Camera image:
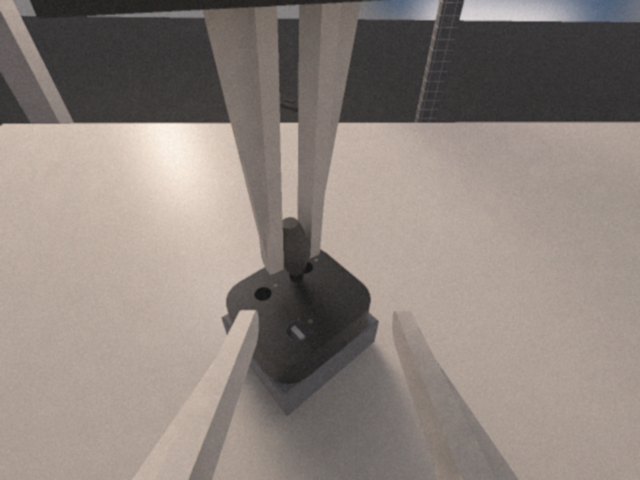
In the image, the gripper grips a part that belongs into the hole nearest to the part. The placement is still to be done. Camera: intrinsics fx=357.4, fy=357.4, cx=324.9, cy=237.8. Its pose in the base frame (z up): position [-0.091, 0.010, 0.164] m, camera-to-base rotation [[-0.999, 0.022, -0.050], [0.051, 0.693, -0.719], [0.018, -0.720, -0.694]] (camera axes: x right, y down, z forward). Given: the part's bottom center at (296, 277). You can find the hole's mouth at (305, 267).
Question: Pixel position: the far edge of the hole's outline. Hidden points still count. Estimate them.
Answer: (305, 261)

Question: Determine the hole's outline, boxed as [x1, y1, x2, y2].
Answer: [297, 261, 313, 273]

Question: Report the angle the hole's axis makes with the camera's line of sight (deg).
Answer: 41°

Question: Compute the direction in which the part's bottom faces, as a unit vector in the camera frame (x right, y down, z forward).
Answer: [0.03, 0.70, 0.72]

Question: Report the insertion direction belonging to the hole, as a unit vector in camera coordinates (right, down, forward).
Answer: [-0.02, 0.72, 0.69]

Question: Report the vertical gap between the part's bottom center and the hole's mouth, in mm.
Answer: 1.5 mm

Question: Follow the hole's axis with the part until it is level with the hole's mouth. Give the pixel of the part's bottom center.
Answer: (296, 279)

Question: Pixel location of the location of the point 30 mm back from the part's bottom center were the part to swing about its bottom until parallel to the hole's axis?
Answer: (293, 228)

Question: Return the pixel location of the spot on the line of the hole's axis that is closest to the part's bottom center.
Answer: (305, 265)

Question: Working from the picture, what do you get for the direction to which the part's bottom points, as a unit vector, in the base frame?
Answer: [-0.05, -0.03, -1.00]

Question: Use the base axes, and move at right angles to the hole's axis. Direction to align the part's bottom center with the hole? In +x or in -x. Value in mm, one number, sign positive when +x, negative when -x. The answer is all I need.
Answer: -4.0

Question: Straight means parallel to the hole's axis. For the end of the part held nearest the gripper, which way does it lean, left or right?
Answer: left

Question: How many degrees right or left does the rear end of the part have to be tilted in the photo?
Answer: 3° right.

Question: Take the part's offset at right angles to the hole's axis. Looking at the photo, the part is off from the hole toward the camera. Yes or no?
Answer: Yes

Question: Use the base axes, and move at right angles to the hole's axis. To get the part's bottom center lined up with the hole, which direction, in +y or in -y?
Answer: -y
